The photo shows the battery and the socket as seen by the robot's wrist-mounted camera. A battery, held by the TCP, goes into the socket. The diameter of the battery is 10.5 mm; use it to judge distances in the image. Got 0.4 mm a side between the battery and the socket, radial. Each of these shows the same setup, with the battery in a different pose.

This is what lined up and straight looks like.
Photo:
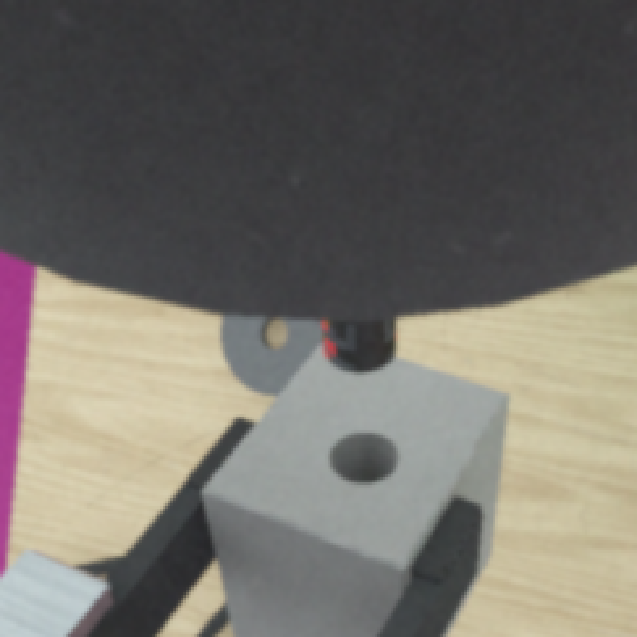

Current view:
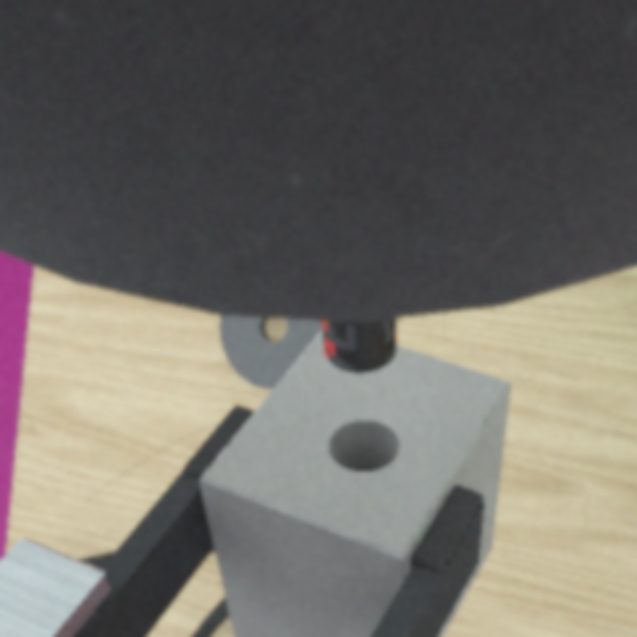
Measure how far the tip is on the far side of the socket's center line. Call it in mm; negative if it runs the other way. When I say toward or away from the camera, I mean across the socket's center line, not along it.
0
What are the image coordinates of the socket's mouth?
(364, 445)
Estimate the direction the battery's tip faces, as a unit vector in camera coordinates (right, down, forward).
[0.00, 0.63, 0.78]
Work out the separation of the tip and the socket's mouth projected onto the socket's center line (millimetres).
20

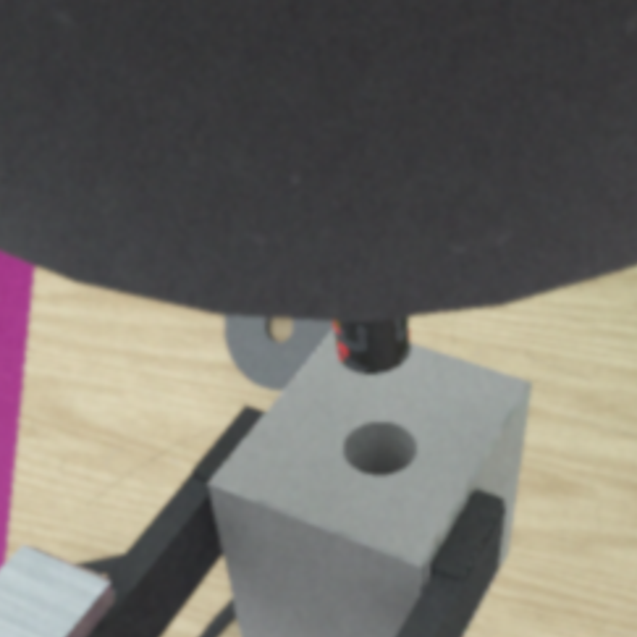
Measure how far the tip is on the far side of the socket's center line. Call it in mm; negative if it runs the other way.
4
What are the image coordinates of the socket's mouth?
(379, 447)
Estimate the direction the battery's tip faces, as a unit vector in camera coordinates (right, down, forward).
[0.07, 0.65, 0.75]
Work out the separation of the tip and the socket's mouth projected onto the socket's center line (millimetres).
15

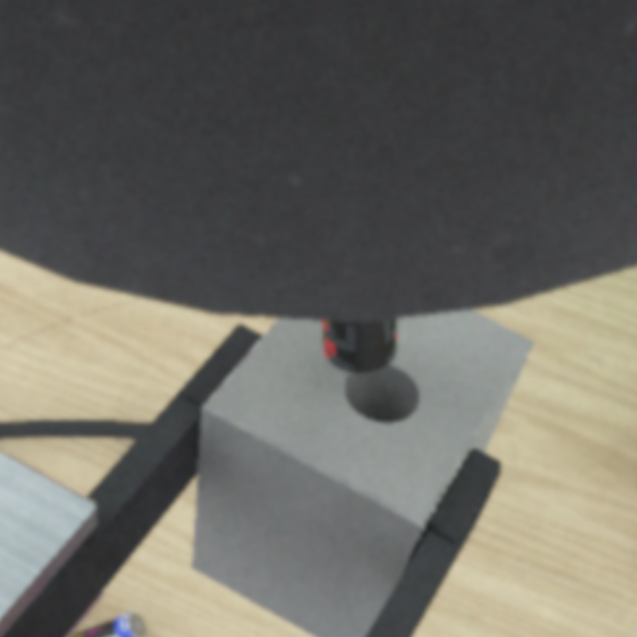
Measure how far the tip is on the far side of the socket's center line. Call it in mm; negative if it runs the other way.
2
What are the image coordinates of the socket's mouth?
(382, 392)
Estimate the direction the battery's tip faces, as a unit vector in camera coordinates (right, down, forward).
[0.00, 0.63, 0.78]
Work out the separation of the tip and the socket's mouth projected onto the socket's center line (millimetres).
5

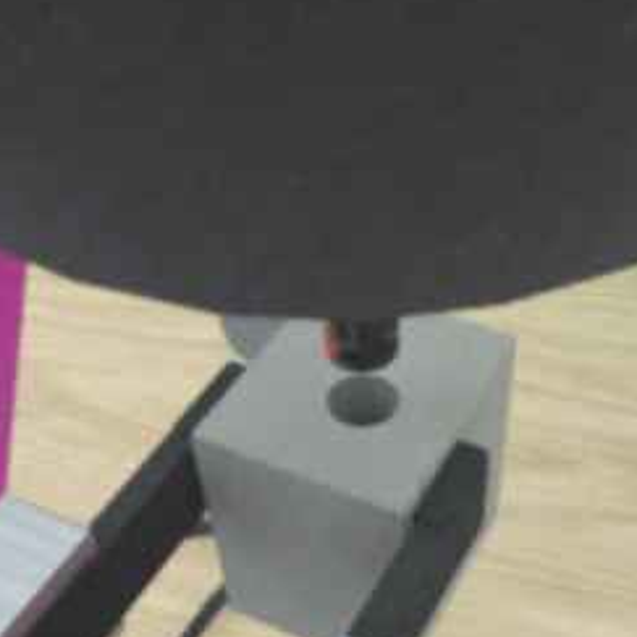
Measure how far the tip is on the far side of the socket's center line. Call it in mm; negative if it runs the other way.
0
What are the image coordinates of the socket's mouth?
(363, 400)
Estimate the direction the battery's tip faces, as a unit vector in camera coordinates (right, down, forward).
[0.01, 0.63, 0.78]
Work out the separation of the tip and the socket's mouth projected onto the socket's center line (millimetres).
10
